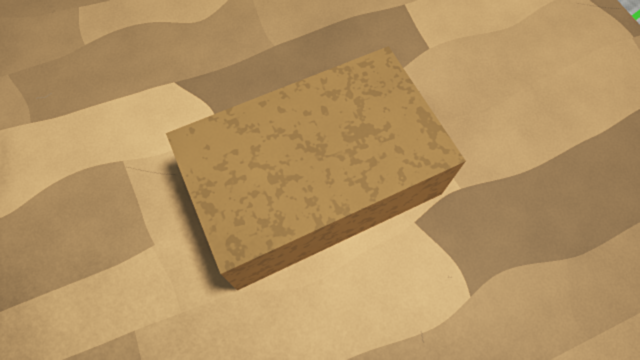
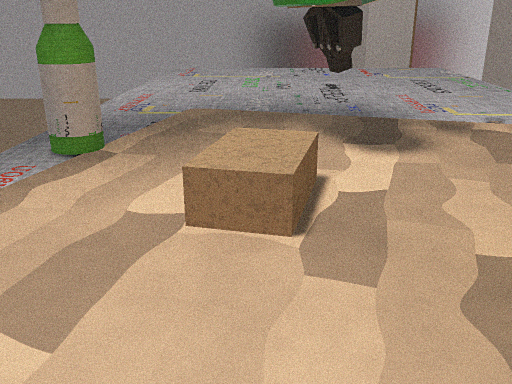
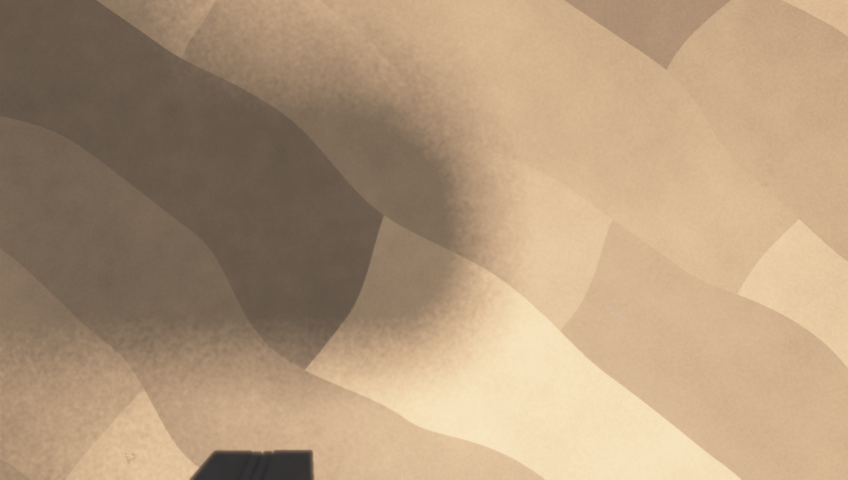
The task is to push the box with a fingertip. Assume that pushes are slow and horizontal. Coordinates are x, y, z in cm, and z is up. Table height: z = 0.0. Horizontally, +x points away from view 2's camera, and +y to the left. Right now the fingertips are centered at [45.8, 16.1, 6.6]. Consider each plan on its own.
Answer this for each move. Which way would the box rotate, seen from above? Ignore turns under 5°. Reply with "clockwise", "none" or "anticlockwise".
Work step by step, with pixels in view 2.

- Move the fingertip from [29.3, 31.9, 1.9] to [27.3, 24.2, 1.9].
Center of mass: [259, 173]
Path: [105, 186] to [239, 198]
Looking along the push, its line passes 4.9 cm right of the center of mass.
Pushing on the right turns it counterclockwise.
Answer: anticlockwise

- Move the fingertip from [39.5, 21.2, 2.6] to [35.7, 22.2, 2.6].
Center of mass: [259, 173]
Path: [284, 133] to [274, 145]
Looking along the push, its line passes 0.1 cm left of the center of mass.
That leaves almost no lever to turn it.
Answer: none
